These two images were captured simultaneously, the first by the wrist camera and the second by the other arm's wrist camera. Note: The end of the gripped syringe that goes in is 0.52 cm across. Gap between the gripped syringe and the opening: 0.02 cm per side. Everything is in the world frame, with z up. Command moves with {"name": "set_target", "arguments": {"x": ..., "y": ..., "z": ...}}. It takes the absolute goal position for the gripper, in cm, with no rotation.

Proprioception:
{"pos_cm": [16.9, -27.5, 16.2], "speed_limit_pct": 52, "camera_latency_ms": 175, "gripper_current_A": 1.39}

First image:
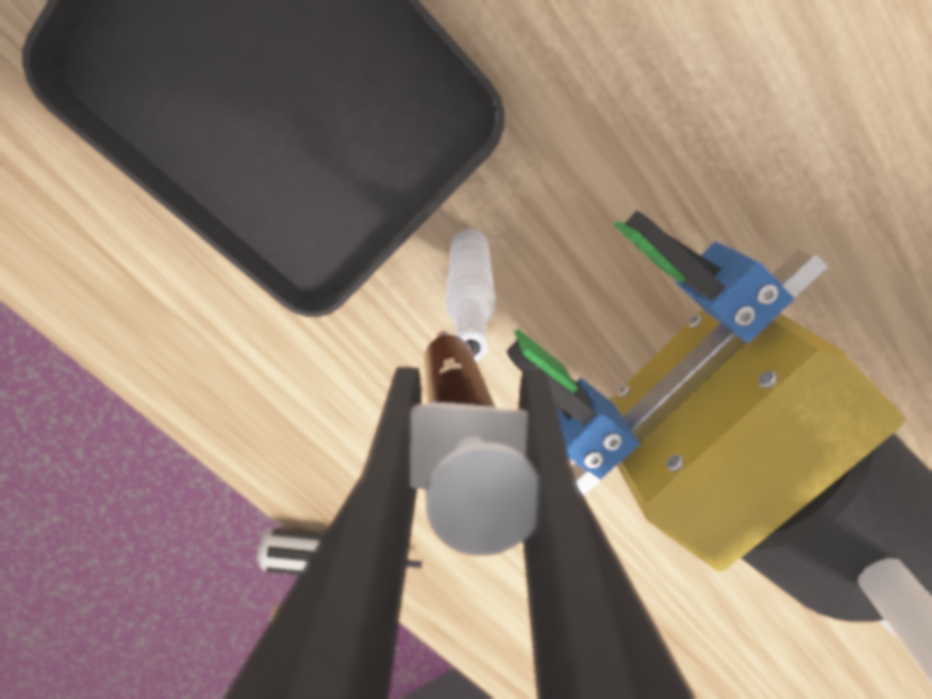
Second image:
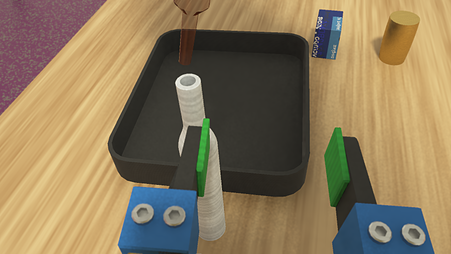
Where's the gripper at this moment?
[16.9, -27.5, 16.2]

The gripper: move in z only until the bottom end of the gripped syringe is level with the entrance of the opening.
{"name": "set_target", "arguments": {"x": 16.9, "y": -27.5, "z": 16.0}}

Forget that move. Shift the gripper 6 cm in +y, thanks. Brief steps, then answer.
Now at [16.9, -27.5, 16.2]
Move by [0.0, 6.0, 0.0]
x: 16.9 + 0.0 = 16.9
y: -27.5 + 6.0 = -21.5
z: 16.2 + 0.0 = 16.2
Final answer: {"name": "set_target", "arguments": {"x": 16.9, "y": -21.5, "z": 16.2}}
